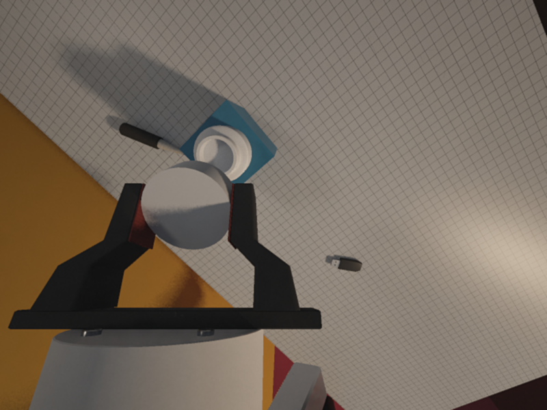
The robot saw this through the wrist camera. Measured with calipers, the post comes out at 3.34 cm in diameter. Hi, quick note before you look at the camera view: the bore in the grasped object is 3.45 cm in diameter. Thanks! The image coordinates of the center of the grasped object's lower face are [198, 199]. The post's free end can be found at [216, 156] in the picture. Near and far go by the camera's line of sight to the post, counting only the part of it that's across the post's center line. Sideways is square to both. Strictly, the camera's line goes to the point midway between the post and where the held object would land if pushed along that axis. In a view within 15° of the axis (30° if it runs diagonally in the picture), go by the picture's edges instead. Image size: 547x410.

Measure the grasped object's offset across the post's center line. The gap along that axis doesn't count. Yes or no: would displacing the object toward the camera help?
No

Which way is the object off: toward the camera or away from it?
Toward the camera, 3.6 mm.

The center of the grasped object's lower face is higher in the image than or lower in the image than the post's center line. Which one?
lower

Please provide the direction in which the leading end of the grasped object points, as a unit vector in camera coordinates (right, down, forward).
[0.00, -0.37, 0.93]

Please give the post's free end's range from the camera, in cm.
18.0 cm

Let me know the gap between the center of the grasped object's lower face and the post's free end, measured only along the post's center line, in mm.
70.4 mm

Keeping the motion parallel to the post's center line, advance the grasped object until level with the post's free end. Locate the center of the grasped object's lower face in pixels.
[231, 171]

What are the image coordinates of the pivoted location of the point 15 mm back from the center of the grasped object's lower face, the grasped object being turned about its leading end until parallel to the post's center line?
[185, 209]
